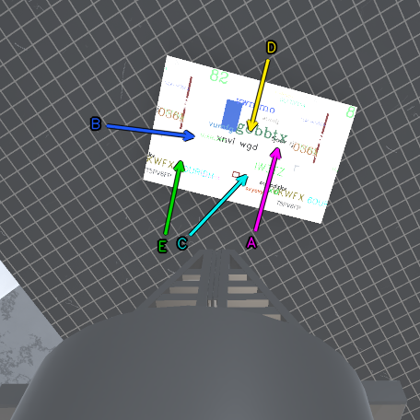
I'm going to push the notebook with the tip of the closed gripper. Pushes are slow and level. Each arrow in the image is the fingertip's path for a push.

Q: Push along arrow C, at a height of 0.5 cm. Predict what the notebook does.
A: It slides, and turns counterclockwise by about 10° (seen from above).
